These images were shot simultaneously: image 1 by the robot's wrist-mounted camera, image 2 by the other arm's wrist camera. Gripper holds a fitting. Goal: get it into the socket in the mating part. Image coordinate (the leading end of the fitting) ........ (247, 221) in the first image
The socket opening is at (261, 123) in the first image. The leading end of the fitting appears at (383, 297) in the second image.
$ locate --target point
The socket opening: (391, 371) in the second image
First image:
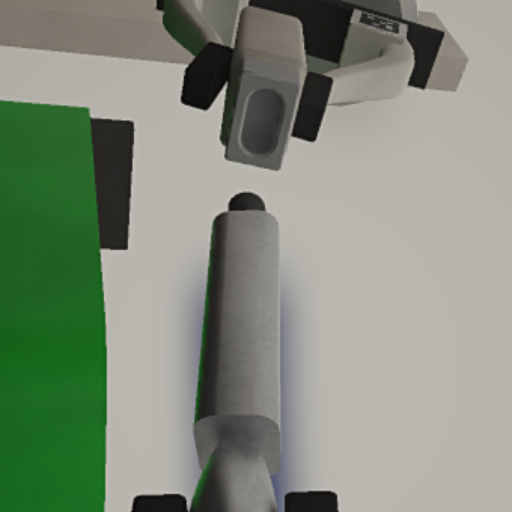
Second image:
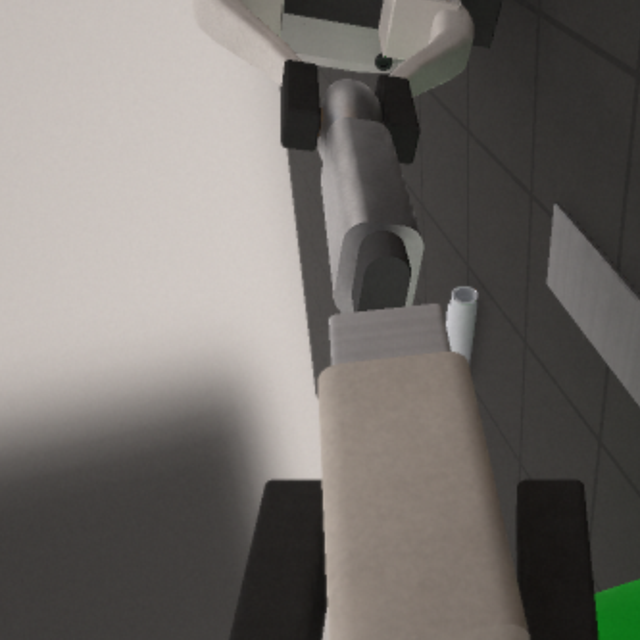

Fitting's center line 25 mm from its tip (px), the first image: (243, 313)
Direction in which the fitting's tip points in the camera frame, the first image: [-0.01, -0.76, 0.65]
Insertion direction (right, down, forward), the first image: [-0.01, -0.65, 0.76]
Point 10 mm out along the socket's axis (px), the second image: (384, 316)
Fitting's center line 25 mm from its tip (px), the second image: (368, 222)
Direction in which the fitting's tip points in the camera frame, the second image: [0.19, 0.53, -0.83]
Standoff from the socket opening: 25.3 mm
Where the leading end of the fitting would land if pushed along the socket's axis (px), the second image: (400, 424)
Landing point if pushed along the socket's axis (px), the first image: (250, 163)
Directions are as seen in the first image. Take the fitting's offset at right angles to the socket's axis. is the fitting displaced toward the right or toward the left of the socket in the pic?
toward the left
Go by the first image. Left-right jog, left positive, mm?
-2.0 mm
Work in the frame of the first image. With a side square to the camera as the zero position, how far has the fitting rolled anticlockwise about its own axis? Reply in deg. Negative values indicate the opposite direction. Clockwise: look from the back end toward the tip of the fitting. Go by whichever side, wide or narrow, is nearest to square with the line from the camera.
5
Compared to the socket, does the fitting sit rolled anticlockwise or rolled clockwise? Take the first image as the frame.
Anticlockwise
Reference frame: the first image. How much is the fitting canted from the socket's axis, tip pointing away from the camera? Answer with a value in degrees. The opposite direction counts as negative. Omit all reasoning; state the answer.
-9
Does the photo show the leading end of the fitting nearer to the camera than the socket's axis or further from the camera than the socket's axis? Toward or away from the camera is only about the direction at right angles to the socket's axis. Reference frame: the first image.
Further
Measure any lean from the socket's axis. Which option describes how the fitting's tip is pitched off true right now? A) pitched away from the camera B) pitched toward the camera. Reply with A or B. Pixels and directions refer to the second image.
B
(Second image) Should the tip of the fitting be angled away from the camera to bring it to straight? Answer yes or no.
yes
